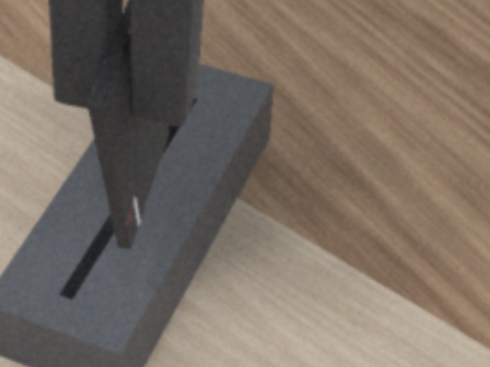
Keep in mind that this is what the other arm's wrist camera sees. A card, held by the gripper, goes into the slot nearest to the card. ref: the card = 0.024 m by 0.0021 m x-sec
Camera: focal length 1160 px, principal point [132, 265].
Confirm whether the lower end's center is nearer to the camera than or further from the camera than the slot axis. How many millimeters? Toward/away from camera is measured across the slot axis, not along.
4 mm nearer

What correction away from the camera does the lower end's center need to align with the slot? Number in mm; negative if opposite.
4

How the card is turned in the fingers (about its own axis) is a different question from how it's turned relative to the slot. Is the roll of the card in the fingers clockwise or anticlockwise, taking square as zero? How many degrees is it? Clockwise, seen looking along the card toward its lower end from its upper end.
0 degrees

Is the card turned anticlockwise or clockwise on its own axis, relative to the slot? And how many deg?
10 degrees anticlockwise

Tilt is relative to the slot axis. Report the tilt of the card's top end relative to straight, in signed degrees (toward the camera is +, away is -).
+3°

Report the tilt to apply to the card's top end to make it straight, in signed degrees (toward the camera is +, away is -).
-3°

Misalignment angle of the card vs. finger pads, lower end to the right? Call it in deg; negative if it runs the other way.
6

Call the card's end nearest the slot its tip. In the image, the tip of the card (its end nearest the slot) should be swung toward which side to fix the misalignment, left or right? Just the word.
left

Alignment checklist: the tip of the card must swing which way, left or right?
left

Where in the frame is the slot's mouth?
[97, 246]

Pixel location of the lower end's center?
[144, 189]

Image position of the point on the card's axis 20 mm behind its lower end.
[129, 102]

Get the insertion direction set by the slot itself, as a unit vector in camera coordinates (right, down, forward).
[0.04, 0.63, 0.78]

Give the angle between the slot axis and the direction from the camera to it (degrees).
40

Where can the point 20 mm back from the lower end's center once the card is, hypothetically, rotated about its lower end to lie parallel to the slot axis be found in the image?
[139, 96]

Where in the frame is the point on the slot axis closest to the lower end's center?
[90, 173]

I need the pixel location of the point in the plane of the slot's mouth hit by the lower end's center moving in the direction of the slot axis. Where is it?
[147, 262]

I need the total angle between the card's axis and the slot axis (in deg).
5
